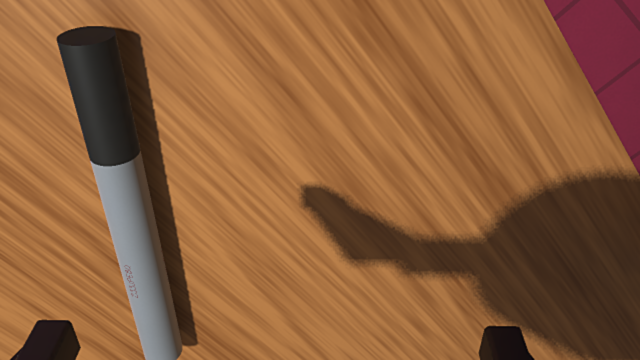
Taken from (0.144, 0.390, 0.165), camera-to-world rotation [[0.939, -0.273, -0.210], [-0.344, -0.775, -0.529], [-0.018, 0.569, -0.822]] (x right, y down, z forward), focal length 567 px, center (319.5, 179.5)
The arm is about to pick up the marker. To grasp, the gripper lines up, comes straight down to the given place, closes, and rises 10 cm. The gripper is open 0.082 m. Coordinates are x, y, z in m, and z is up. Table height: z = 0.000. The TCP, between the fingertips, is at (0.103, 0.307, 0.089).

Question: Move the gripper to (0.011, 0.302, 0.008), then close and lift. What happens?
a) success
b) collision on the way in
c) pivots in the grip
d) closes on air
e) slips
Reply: a

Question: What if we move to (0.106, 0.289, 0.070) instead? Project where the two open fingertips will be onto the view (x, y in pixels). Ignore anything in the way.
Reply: (160, 317) and (494, 322)
